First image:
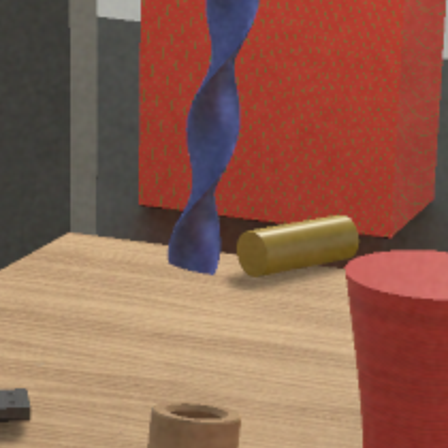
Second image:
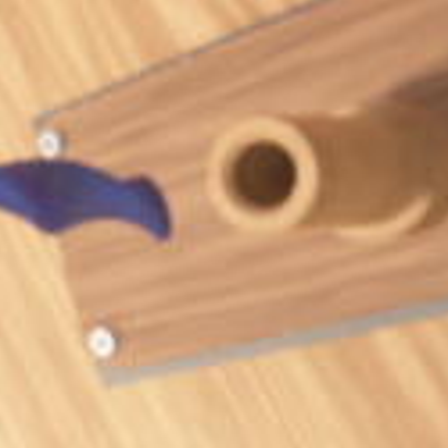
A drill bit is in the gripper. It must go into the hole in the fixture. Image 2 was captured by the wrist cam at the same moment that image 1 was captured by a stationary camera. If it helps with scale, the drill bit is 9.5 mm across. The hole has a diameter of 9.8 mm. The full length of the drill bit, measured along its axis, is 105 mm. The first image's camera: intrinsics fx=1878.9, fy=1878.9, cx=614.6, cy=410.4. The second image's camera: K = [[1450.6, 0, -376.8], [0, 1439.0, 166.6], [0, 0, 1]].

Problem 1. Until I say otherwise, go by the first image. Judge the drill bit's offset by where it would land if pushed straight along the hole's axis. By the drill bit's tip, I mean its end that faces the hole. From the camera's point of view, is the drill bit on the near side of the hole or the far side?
The far side.

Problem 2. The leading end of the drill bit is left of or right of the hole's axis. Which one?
left

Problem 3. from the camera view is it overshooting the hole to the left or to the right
to the left

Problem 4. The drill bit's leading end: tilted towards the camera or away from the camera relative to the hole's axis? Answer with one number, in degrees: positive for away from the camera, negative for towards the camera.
4.9

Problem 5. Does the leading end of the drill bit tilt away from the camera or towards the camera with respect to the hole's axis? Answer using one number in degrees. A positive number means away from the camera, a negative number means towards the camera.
4.9

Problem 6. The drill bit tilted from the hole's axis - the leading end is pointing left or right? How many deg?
2.4° left

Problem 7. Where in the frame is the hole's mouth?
(196, 411)

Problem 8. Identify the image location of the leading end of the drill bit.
(191, 268)

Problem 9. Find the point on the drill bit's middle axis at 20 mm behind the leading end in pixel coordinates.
(207, 163)

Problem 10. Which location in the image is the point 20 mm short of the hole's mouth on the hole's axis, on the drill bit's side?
(208, 307)

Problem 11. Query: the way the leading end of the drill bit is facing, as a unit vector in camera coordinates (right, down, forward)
[-0.21, 0.94, 0.27]

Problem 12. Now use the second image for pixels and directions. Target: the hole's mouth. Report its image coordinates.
(260, 174)

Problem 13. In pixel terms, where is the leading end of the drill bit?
(152, 207)

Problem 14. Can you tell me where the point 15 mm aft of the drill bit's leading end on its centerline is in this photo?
(79, 200)

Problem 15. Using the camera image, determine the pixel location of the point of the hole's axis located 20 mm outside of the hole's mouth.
(172, 176)

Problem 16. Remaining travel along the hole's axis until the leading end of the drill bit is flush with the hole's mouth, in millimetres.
26.7 mm

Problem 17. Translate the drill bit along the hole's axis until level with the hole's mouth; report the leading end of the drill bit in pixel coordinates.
(271, 202)

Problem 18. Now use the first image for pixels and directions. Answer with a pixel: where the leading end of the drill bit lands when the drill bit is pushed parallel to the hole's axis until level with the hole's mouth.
(176, 407)

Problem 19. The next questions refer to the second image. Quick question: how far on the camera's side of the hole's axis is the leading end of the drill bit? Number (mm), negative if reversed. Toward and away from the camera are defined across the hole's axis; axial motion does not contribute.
1.5

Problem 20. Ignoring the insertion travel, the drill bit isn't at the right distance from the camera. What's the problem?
It's too close to the camera.
